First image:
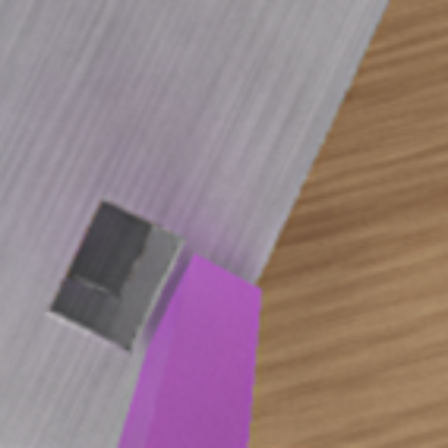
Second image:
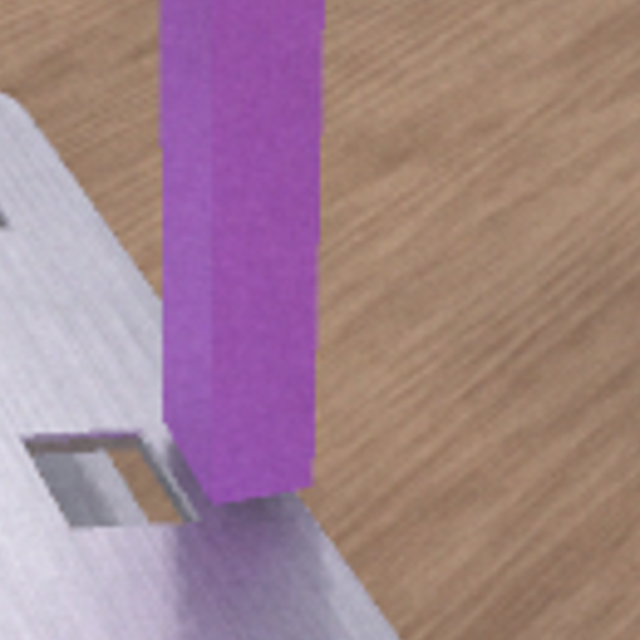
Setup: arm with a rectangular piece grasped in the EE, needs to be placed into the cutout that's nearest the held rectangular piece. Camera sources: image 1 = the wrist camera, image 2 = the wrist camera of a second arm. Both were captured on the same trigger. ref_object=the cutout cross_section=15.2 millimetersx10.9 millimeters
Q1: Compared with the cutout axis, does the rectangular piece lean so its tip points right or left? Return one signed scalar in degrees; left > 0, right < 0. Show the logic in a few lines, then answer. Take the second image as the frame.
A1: Tip at (236, 459)
30 mm back along its center line: (238, 158)
If it were straight, that would be at (286, 146)
The difference has a component of 45.6 px left
At about 12.23 px/mm, that's 45.6 / 12.23 = 3.7 mm
Its tail end leans asin(3.7 / 30) = 7° that way, so its tip points right
=> -7
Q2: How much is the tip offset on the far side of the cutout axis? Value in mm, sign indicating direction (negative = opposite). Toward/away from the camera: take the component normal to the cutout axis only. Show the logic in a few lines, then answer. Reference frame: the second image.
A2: The second image: tip at (236, 459), cutout at (108, 477)
The first image: tip at (203, 318), cutout at (115, 276)
Let g be the gap along the axis, d the offset away from the second image's camera, and s the offset to the right in the second image
s ≈ 10.8 mm
In the second image it looks 3.2 mm out along the axis: 0.87 g + 0.49 d - 0.01 s = 3.2
In the first image it looks 9.7 mm across the axis (right is positive): 0.86 d + 0.51 s = 9.7
Solving: g = 1.1 mm, d = 4.9 mm
=> +4.9
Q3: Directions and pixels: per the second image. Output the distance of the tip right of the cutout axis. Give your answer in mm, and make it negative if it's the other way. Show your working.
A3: Tip at (236, 459), cutout at (108, 477)
Gap along the axis ≈ 1.0 mm
Pushed straight in, it lands at (235, 469)
Its miss has a component of 124.6 px right
Scale that way ≈ 11.57 px/mm
Offset = 124.6 / 11.57 = 10.8 mm
=> +10.8
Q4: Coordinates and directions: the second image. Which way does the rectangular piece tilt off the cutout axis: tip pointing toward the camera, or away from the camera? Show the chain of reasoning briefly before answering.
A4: If it were straight, the rectangular piece would be seen about 61° from end-on
It's seen about 56° from end-on
Its tail end leans 61 - 56 = 5° toward the camera, so its tip points away from the camera
=> Away
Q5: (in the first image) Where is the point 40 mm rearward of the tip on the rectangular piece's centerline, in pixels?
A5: (182, 426)
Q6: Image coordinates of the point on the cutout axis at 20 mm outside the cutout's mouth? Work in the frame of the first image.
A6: (124, 325)
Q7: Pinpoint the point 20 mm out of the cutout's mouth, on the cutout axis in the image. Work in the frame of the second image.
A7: (136, 271)
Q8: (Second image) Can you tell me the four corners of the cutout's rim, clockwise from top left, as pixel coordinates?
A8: (23, 437), (140, 431), (196, 519), (73, 526)
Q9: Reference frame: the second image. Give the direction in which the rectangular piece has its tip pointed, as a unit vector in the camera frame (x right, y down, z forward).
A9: [0.08, 0.86, 0.51]
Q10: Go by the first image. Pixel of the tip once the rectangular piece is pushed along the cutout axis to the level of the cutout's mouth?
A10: (203, 316)
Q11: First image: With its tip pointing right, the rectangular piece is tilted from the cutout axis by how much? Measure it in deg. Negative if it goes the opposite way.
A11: +8
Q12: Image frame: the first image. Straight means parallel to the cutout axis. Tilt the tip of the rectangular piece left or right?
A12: Left
